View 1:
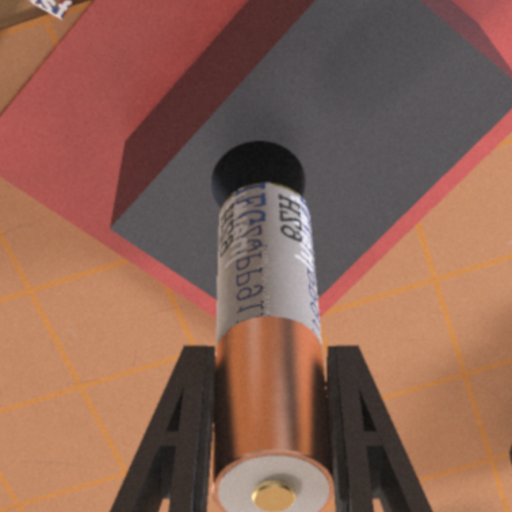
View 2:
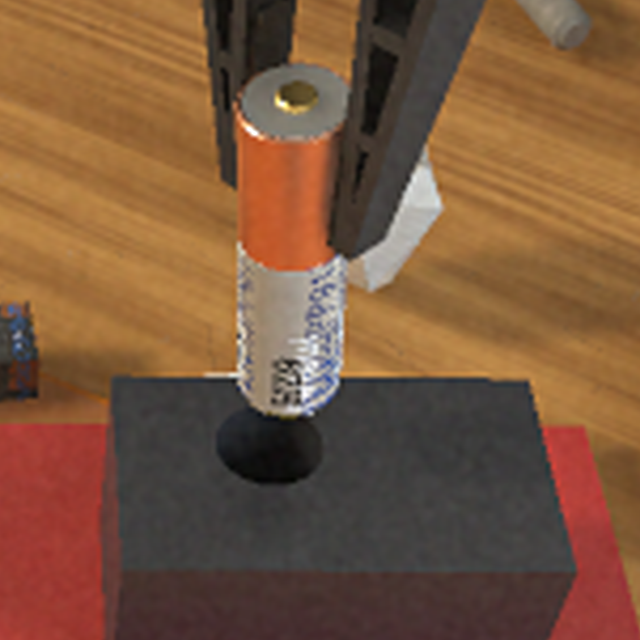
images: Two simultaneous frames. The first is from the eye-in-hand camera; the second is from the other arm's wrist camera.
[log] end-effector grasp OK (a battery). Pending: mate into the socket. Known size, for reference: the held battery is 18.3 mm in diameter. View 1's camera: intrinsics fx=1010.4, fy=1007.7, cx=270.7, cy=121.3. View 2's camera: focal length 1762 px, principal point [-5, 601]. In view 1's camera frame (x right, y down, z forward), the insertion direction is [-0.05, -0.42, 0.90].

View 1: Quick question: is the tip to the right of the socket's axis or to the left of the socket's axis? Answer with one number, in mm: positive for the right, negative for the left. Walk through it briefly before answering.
Tip at [264, 218], socket at [258, 183]
Gap along the axis ≈ 17.2 mm
Pushed straight in, it lands at [260, 178]
Its miss has a component of 2.8 px to the right
Scale that way ≈ 4.6 px/mm
Offset = 2.8 / 4.6 = 0.6 mm
=> 0.6
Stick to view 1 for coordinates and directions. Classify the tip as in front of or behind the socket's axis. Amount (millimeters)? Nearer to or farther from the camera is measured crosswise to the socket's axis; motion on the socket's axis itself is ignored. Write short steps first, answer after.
View 1: tip at [264, 218], socket at [258, 183]
View 2: tip at [288, 379], socket at [269, 445]
Let g be the gap along the axis, d the offset away from view 1's camera, and s the offset to the right in view 1
s ≈ 0.6 mm
In view 1 it looks 7.2 mm out along the axis: 0.48 g + 0.88 d = 7.2
In view 2 it looks 12.3 mm out along the axis: 0.69 g - 0.62 d - 0.38 s = 12.3
Solving: g = 17.1 mm, d = -1.2 mm
=> In front, 1.2 mm
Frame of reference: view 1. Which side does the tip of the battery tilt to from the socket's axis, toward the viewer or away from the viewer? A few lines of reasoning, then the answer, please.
Tip at [264, 218]
50 mm back along its center line: [271, 412]
If it were straight, that would be at [280, 379]
The difference has a component of 33.9 px away from the viewer
At about 4.95 px/mm, that's 33.9 / 4.95 = 6.8 mm
Its tail end leans asin(6.8 / 50) = 8° that way, so its tip points toward the viewer
=> Toward
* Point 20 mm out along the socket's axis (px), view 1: [262, 230]
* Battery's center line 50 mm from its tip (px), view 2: [294, 174]
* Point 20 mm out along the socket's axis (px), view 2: [283, 370]
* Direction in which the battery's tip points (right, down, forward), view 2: [0.12, 0.55, 0.83]
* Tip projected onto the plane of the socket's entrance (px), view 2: [276, 443]
